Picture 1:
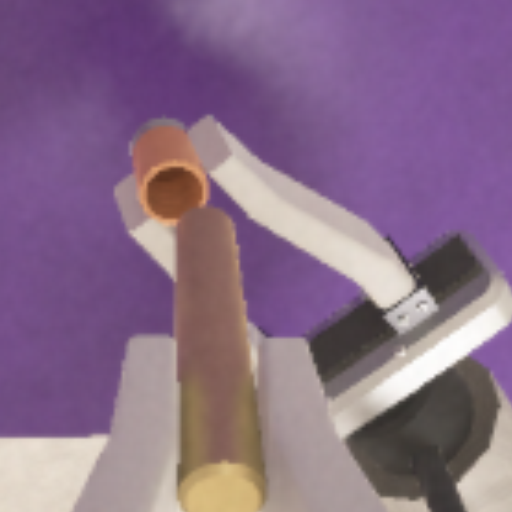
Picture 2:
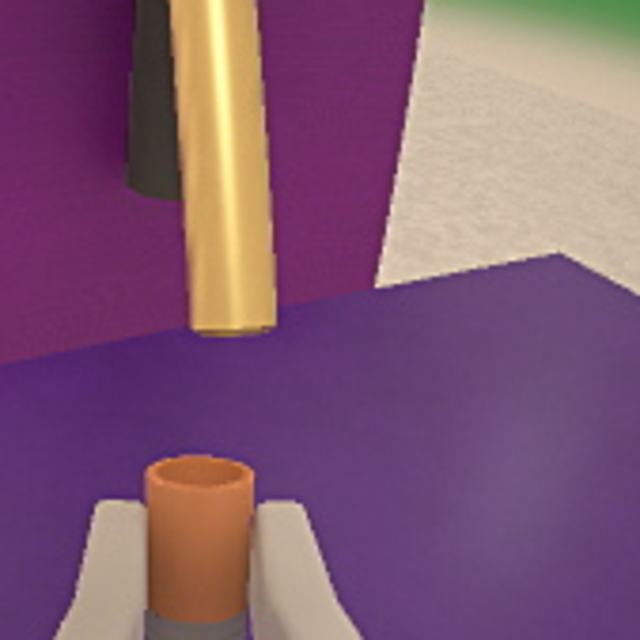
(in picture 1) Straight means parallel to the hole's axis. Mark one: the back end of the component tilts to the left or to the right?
left
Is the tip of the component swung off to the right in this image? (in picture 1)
Yes.
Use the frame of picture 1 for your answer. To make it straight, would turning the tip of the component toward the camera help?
Yes
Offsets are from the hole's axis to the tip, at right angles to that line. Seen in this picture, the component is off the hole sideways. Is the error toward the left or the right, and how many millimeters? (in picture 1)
Toward the right, 5.1 mm
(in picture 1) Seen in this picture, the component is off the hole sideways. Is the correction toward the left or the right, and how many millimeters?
Toward the left, 5.1 mm
